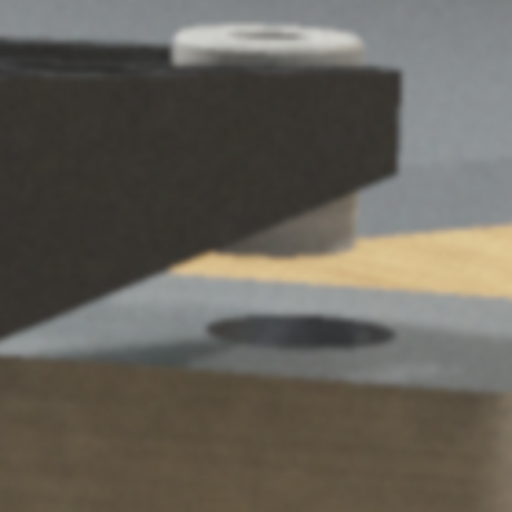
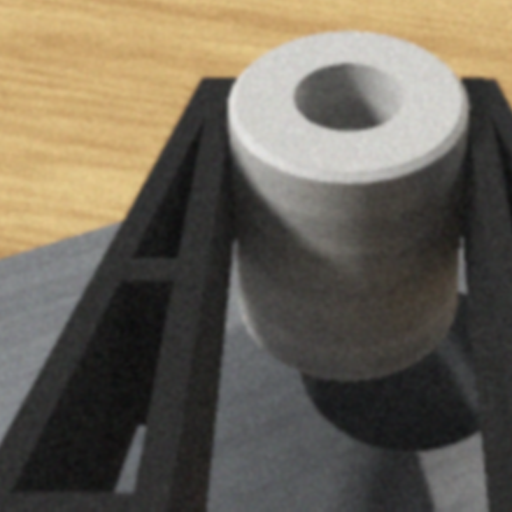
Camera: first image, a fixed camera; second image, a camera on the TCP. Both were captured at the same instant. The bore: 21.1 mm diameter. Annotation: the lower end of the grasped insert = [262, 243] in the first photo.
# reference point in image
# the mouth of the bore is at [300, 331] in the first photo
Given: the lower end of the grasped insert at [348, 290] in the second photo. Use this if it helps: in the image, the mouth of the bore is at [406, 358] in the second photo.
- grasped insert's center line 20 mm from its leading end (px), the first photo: [268, 62]
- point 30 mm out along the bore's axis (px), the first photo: [310, 59]
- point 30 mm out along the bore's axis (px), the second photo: [414, 114]
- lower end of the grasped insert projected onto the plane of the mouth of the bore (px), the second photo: [347, 358]
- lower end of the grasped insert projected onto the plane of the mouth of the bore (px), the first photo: [260, 324]

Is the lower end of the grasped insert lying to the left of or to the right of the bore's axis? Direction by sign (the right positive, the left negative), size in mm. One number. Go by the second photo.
-5.7

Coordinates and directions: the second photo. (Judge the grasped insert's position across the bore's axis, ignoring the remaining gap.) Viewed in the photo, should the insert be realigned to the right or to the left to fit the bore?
Right

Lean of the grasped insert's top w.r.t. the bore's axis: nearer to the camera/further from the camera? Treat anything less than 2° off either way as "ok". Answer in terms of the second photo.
ok

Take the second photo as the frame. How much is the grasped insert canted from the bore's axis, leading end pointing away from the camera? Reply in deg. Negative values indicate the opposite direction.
0

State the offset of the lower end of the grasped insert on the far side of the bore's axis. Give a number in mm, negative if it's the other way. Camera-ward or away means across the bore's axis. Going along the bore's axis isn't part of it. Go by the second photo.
-0.2

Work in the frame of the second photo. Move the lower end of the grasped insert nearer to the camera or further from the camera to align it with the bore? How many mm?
further, 0.2 mm
